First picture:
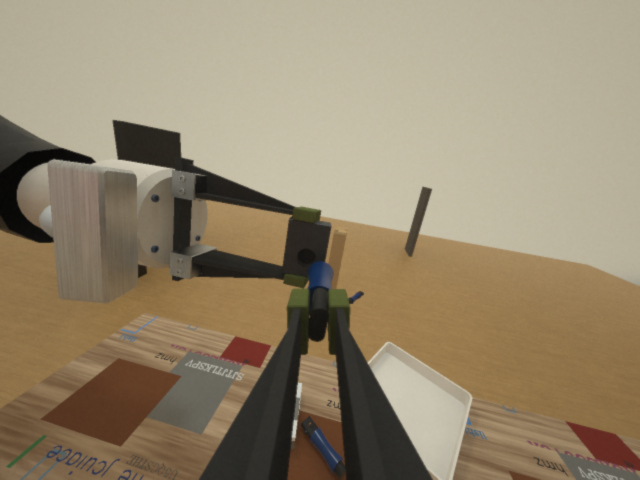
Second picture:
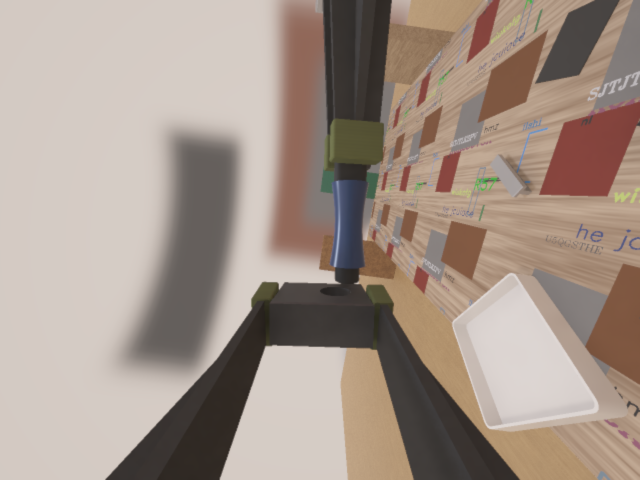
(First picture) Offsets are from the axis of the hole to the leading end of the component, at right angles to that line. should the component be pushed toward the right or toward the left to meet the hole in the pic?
toward the left
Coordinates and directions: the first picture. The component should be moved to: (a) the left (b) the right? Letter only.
a
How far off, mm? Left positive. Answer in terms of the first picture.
-10.4 mm
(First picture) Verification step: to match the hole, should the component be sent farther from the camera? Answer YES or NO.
NO
